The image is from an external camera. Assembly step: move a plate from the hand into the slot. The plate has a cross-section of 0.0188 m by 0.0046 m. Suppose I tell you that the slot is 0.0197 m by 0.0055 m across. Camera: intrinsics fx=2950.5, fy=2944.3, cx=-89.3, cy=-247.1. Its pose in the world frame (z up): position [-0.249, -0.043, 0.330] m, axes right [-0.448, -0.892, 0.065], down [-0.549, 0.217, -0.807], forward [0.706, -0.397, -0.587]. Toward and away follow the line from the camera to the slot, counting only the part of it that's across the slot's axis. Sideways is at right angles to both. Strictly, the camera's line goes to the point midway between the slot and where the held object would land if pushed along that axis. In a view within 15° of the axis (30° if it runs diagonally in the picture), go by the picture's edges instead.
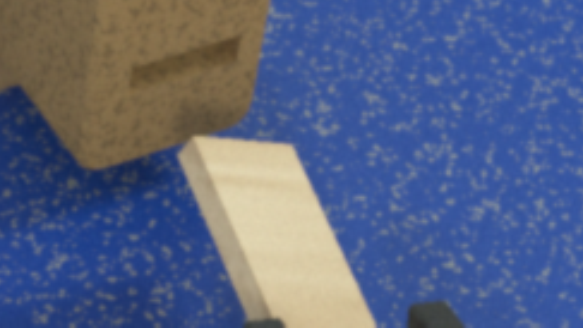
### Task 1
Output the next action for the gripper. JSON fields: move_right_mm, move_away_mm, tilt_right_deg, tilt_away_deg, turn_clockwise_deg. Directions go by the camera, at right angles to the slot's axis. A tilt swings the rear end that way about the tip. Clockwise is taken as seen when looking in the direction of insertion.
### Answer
{"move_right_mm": 2.3, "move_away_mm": -3.0, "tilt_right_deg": 13, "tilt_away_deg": -3, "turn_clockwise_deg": -21}

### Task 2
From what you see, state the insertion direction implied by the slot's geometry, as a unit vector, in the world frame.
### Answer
[1.00, 0.00, 0.00]

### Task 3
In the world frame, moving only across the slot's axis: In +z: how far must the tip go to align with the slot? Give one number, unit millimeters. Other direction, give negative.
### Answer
3.7

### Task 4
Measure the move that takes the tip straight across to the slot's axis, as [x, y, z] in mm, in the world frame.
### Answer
[0.0, -0.2, 3.7]

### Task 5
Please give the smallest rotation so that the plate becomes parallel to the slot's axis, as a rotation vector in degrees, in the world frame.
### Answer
[0, 10, 9]

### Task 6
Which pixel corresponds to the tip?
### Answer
(234, 149)

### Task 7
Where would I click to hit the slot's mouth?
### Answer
(184, 64)

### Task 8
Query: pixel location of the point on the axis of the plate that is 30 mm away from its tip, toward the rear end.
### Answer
(308, 312)

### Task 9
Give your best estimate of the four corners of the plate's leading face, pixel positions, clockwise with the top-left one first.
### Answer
(192, 135), (291, 143), (275, 162), (177, 154)

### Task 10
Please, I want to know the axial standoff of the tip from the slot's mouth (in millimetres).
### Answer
15.9 mm

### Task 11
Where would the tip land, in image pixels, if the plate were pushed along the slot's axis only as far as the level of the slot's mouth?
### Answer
(180, 82)
